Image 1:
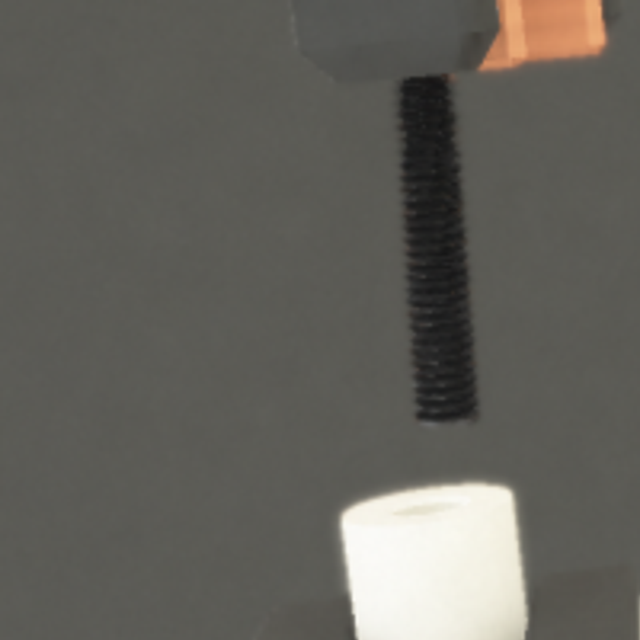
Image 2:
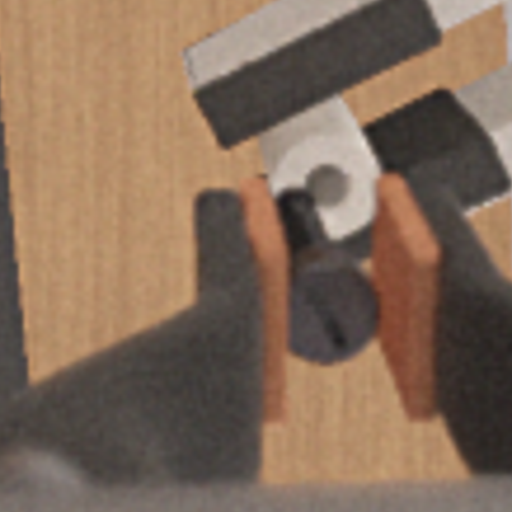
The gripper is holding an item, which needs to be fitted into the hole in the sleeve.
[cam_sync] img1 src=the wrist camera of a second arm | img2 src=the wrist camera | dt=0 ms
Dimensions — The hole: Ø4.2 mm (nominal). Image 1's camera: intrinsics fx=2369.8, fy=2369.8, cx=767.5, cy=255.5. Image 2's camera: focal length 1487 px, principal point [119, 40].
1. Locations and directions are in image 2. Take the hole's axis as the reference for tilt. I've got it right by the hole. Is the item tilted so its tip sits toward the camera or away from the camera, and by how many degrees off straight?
Tip away from the camera, 3°
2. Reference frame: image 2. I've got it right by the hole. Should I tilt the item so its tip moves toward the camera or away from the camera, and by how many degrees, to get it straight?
Tip toward the camera, 3°
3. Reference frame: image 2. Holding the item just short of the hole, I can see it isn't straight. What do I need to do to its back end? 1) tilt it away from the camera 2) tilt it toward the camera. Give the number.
1
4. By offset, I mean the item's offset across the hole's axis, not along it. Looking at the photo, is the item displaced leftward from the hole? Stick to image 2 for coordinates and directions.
Yes
